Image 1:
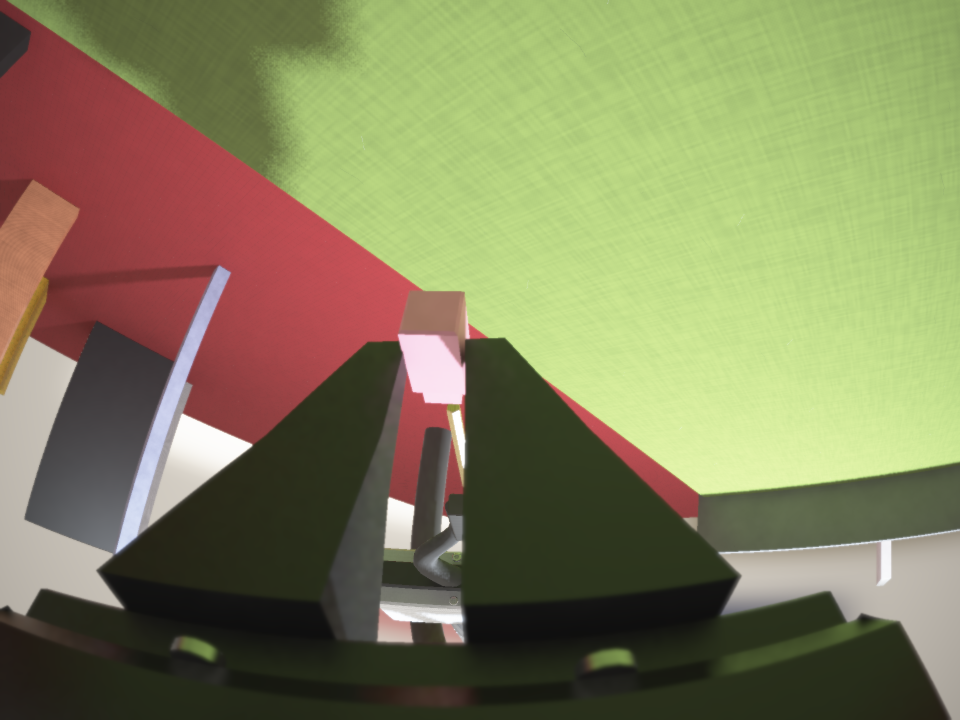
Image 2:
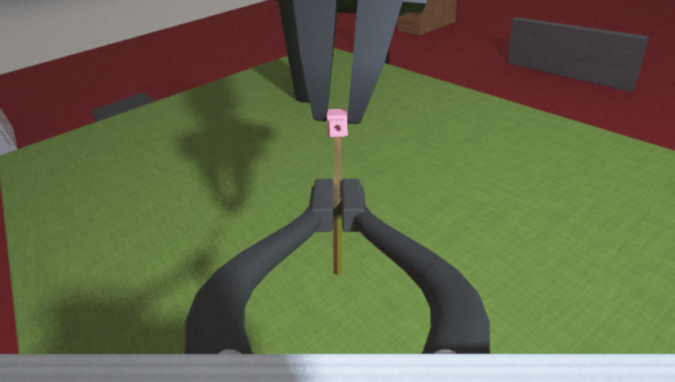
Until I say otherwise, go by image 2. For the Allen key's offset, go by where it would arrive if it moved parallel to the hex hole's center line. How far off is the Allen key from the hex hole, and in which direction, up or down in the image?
2.8 mm down

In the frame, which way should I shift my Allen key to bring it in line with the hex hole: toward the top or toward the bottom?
top
